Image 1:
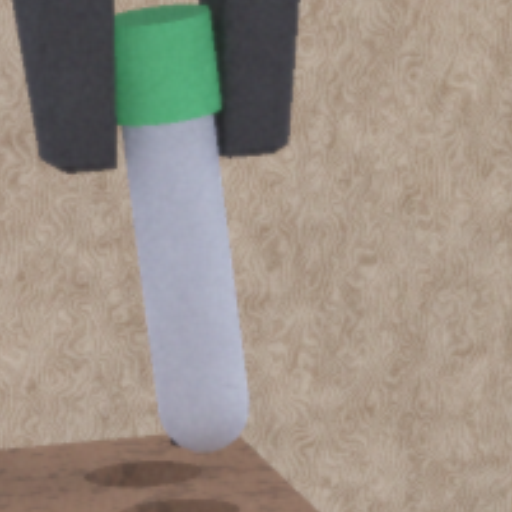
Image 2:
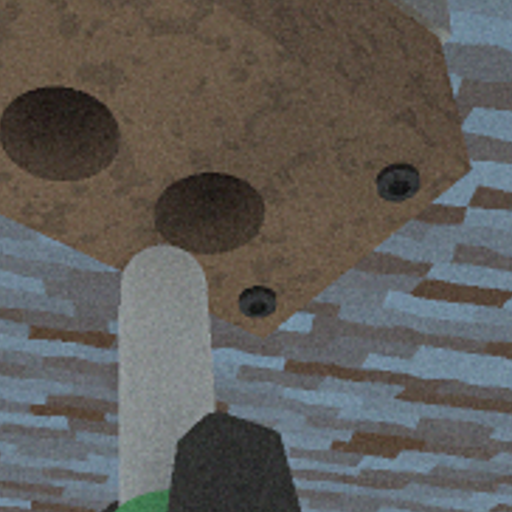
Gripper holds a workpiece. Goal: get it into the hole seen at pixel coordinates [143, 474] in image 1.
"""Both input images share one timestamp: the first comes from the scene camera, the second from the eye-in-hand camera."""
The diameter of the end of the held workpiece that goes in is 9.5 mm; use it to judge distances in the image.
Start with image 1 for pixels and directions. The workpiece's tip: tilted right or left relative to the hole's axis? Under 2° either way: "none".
Right
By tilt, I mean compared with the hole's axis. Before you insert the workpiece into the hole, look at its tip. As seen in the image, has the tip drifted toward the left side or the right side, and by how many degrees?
The right side, 4.2 degrees
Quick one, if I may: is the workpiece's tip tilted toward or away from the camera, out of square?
Away
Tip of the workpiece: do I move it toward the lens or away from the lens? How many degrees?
Toward the lens, 2.3°
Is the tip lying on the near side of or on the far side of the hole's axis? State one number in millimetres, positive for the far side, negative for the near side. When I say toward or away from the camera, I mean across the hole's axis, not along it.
-0.2
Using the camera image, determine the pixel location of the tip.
[209, 449]
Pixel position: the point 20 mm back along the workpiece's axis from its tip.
[185, 262]
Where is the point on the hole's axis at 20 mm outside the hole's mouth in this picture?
[133, 284]
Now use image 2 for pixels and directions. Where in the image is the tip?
[162, 259]
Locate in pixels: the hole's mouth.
[209, 215]
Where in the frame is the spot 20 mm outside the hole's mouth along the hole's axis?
[214, 359]
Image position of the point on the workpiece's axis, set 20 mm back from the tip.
[167, 395]
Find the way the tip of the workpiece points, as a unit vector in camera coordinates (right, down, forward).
[-0.03, -0.75, 0.66]
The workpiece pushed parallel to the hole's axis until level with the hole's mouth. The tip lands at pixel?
[162, 245]
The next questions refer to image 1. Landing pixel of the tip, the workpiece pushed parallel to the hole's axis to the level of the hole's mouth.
[210, 470]
